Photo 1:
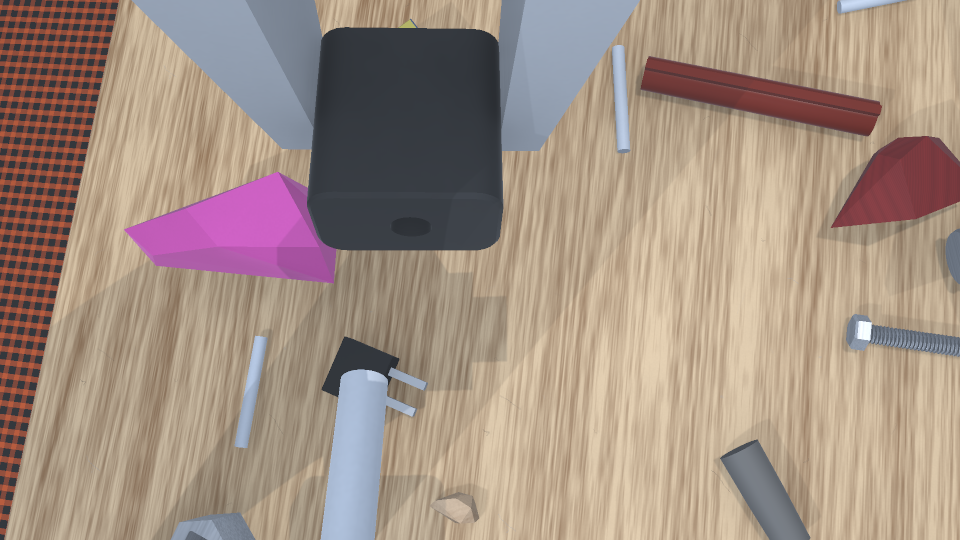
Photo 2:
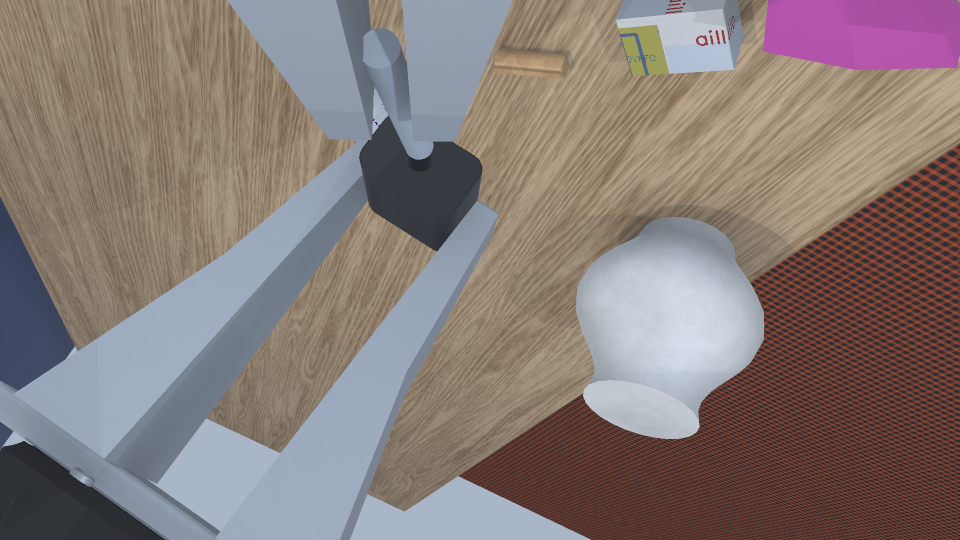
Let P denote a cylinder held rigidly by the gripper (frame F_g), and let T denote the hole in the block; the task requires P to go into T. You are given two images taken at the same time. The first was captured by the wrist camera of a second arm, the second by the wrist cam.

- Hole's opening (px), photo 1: (411, 227)
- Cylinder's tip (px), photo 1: (364, 380)
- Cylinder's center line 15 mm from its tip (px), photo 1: (351, 504)
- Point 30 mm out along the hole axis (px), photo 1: (405, 441)
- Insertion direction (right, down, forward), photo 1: [-0.01, -0.91, 0.41]
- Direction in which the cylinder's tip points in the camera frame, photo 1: [0.01, -0.81, 0.58]
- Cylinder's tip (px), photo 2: (419, 145)
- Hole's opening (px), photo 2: (419, 159)
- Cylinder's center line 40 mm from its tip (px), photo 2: (389, 73)
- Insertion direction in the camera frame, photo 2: [-0.06, 0.29, 0.96]
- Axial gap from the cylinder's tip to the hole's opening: 24 mm
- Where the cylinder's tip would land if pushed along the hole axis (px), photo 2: (420, 192)
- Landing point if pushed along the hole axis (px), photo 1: (373, 204)

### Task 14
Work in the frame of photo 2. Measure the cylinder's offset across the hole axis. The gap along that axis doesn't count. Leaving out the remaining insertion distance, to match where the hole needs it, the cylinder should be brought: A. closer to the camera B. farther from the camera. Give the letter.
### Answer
B

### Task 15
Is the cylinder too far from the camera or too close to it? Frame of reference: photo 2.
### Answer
Too close to the camera, by 8 mm.

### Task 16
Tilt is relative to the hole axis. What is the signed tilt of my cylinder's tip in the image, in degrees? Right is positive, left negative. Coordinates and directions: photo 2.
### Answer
6°

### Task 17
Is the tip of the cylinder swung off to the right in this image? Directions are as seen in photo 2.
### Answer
Yes.

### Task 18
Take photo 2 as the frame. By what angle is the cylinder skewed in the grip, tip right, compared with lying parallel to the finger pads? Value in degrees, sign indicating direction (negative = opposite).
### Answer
5

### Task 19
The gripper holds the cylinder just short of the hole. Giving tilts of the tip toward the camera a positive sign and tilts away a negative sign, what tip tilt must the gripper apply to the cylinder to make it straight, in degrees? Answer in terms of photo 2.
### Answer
+10°

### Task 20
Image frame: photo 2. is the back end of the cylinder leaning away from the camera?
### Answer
no
